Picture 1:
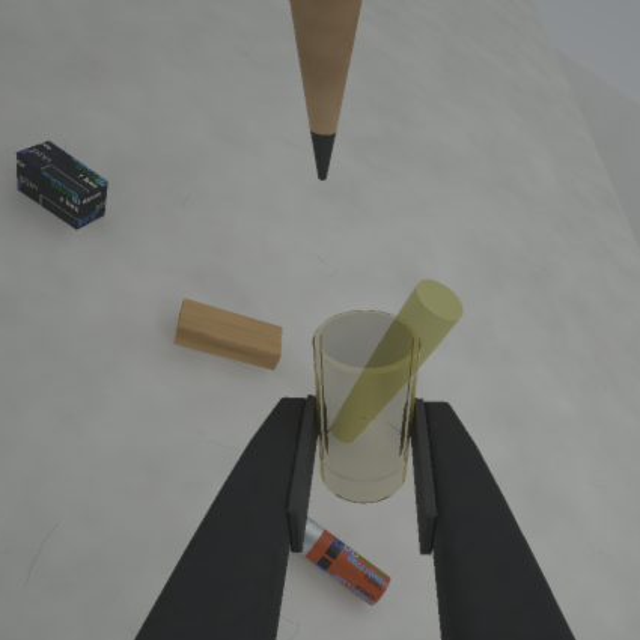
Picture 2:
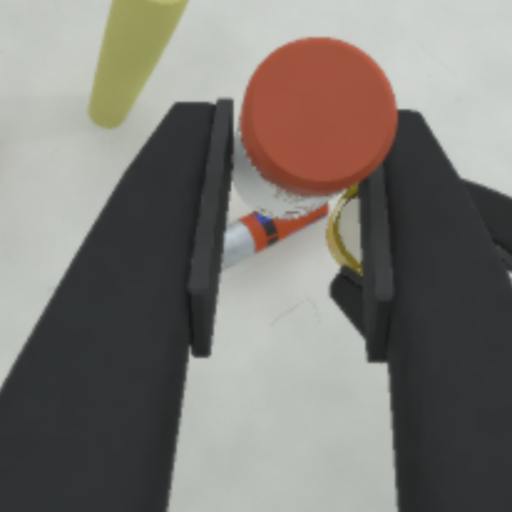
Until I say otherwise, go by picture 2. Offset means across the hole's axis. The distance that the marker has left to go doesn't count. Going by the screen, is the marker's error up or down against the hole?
The error is up on the screen.

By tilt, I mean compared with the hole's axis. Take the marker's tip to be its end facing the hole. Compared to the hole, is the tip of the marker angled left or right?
Left.

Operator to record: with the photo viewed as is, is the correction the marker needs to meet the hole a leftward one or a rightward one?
Rightward

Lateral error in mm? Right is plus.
-26.2 mm

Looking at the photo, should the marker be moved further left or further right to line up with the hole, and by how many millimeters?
Further right, 26.2 mm
